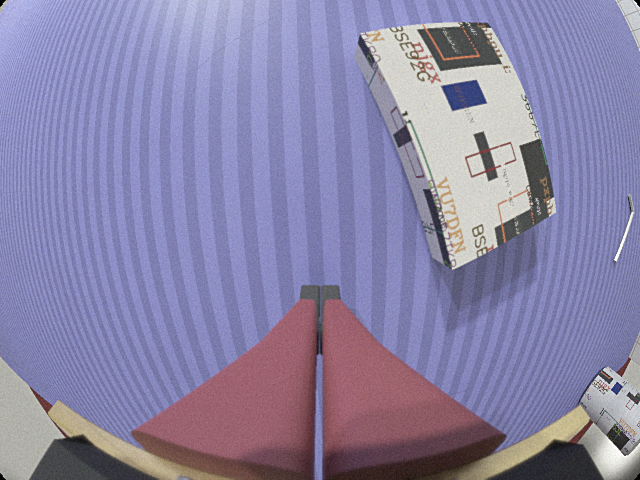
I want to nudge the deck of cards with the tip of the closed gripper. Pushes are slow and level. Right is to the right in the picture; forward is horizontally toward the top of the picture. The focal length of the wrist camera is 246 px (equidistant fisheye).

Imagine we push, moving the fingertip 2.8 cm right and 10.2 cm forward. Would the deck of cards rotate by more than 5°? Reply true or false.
true
